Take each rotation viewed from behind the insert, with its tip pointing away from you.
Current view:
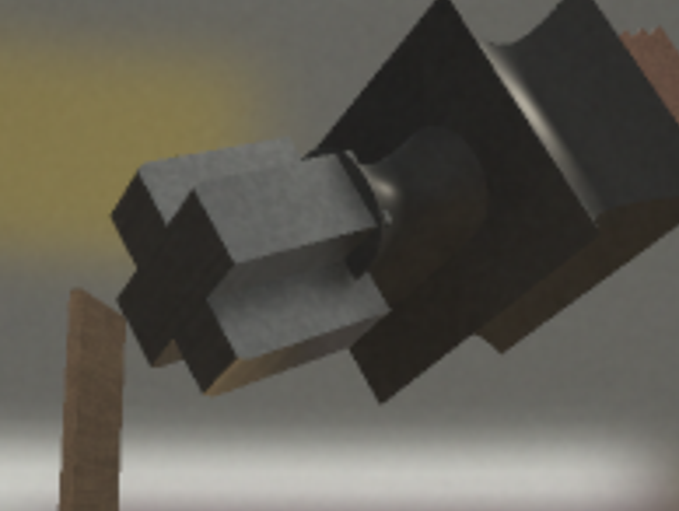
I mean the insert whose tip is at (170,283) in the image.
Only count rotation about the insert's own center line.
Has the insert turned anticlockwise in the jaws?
no

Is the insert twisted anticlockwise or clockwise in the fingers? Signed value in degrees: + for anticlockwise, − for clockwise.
-20
